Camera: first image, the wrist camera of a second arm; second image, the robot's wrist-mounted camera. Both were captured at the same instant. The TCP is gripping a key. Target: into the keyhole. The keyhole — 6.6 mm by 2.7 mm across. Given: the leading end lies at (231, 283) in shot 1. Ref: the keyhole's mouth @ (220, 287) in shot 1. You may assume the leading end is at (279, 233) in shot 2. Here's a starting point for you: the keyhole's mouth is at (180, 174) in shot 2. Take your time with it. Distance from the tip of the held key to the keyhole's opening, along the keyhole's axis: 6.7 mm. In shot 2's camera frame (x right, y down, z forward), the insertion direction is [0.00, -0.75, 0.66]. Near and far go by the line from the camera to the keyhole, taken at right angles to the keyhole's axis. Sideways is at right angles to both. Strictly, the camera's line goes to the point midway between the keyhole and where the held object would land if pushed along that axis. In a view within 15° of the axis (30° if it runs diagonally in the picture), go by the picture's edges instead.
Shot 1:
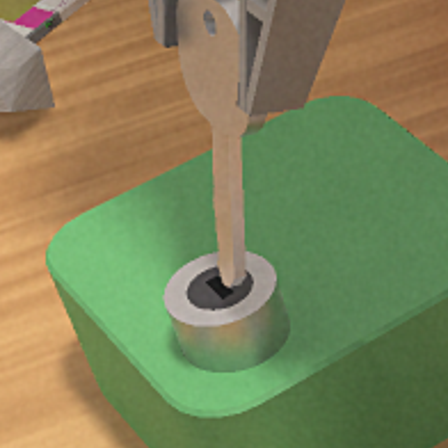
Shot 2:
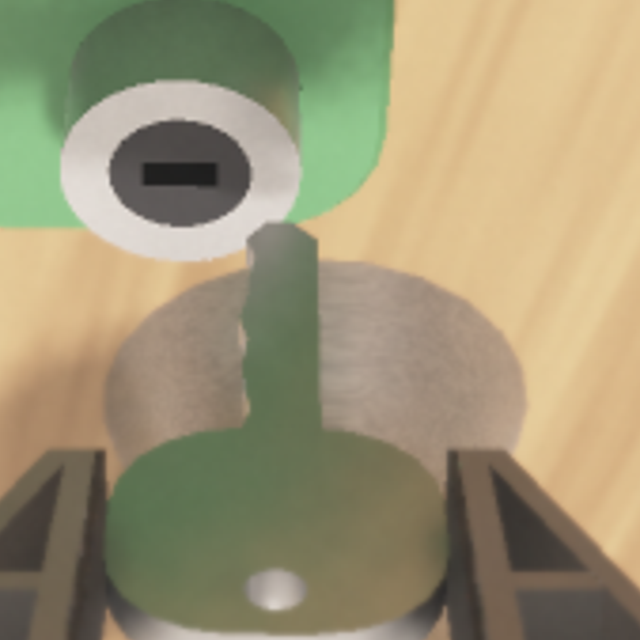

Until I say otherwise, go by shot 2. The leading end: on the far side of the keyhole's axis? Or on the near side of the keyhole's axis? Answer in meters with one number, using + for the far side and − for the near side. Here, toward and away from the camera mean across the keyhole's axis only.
0.0003

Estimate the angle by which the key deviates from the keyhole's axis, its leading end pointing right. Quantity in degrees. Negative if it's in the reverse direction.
1

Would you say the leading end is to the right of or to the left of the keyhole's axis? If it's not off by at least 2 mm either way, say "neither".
right

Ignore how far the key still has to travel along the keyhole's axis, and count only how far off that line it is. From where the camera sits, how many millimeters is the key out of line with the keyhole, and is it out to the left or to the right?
8.5 mm, to the right

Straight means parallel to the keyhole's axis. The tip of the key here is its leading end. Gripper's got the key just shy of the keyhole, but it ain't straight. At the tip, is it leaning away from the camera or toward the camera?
Away

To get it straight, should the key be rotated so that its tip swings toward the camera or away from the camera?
Toward the camera

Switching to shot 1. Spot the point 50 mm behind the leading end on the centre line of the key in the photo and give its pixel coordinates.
(219, 16)

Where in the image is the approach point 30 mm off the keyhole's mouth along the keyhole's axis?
(175, 154)

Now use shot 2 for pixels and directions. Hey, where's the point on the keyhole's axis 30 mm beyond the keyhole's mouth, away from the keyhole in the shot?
(167, 437)

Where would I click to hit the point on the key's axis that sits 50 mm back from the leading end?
(275, 617)

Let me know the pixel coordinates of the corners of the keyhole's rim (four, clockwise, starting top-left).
(141, 162), (218, 163), (218, 186), (142, 185)

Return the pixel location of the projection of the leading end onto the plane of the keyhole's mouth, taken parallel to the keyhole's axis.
(279, 179)

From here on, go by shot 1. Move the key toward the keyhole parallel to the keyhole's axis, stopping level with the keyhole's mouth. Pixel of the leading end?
(241, 311)

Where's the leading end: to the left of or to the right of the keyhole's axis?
right
